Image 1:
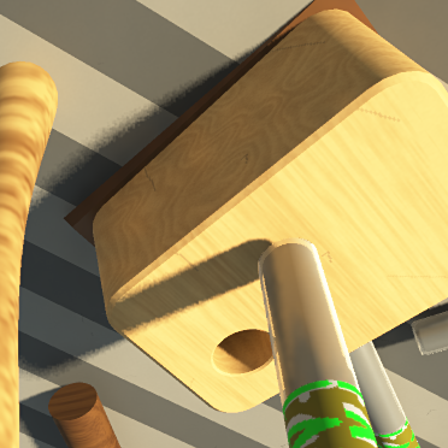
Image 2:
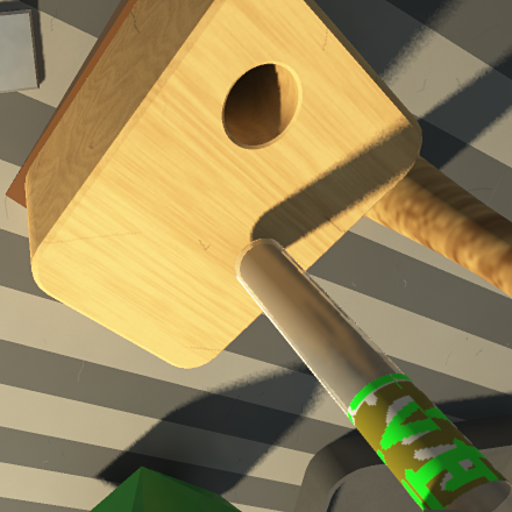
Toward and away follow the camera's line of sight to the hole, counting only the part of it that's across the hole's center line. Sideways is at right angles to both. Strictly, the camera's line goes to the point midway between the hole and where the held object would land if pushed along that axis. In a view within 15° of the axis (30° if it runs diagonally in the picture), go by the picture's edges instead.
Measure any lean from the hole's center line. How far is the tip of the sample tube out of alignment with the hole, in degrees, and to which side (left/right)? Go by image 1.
7 degrees, right
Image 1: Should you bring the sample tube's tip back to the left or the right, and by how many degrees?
The left, 7°
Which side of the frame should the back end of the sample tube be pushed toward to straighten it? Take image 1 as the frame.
Right
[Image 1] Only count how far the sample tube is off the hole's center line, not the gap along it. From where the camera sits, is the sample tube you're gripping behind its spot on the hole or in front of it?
In front
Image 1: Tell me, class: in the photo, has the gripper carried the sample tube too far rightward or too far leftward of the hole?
It has carried it too far rightward.
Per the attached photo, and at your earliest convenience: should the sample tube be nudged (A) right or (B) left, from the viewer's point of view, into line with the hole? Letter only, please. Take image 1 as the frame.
B
